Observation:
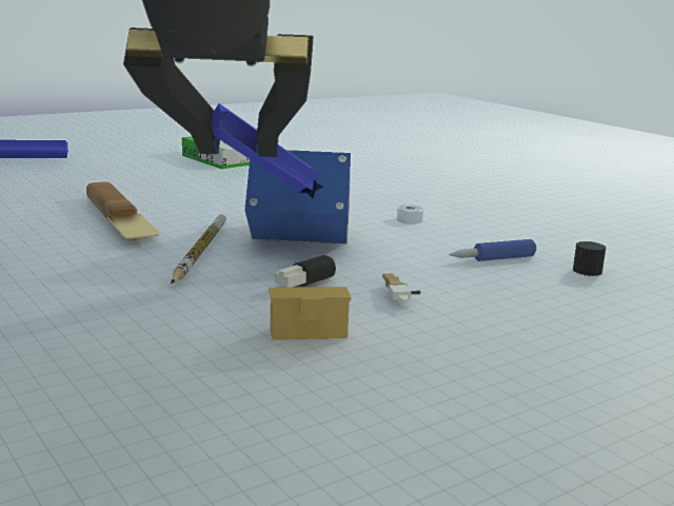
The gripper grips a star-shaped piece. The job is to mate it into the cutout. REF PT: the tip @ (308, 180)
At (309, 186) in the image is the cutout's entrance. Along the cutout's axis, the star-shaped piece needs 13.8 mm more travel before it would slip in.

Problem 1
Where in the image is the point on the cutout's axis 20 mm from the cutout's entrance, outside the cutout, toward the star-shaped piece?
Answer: (308, 172)

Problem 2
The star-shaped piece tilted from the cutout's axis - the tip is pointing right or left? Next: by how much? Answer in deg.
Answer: right, 34°

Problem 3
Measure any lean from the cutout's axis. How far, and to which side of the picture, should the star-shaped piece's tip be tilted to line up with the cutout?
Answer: 34° to the left

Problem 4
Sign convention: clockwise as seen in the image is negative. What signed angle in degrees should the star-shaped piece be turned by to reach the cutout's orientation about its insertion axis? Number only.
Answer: -10

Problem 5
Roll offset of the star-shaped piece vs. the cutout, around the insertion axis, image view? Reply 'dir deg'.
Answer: ccw 10

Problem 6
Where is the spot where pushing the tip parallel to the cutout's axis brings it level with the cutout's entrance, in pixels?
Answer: (309, 189)

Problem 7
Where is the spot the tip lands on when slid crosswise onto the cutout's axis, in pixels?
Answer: (308, 176)

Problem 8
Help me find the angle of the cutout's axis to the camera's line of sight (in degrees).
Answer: 26°

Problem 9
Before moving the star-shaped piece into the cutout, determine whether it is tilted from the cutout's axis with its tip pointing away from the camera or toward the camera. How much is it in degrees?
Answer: toward, 6°

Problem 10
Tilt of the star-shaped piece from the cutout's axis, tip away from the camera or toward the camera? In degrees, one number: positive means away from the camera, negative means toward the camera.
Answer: -6

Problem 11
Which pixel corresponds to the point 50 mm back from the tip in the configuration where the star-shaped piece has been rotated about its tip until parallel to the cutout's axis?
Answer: (305, 141)

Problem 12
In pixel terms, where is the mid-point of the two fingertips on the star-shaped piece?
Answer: (239, 143)

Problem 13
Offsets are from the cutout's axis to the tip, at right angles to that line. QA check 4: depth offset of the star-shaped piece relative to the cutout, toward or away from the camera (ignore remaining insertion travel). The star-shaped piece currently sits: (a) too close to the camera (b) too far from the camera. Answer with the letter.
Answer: a

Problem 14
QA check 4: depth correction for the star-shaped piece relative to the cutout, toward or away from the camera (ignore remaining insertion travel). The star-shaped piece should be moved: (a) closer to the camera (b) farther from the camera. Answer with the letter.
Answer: b

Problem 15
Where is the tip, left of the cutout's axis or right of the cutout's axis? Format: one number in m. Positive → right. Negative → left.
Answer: -0.0004
